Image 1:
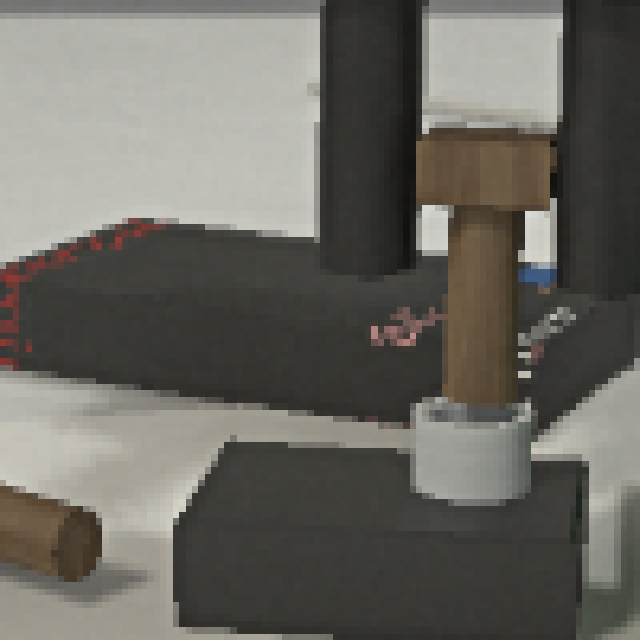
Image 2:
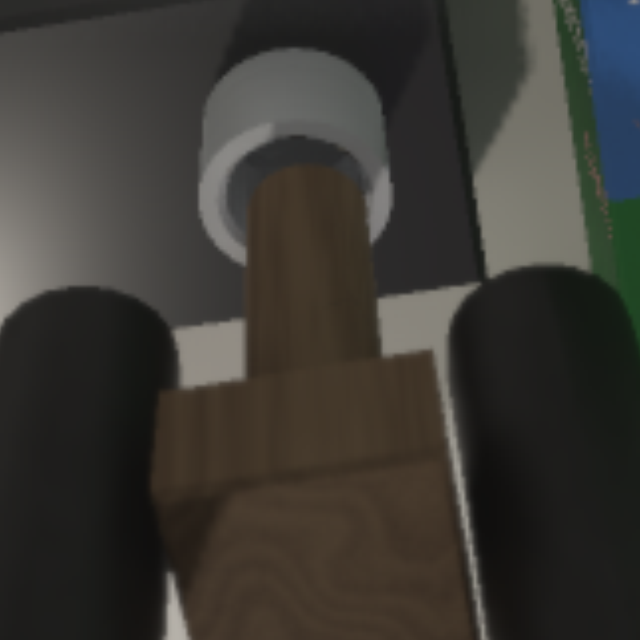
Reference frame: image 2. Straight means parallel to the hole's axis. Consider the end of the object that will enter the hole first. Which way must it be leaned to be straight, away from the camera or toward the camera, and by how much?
Toward the camera, 3°
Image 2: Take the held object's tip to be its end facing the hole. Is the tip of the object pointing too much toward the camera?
No
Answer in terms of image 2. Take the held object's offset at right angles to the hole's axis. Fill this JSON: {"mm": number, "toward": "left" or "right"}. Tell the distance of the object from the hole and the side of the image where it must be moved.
{"mm": 0.9, "toward": "left"}
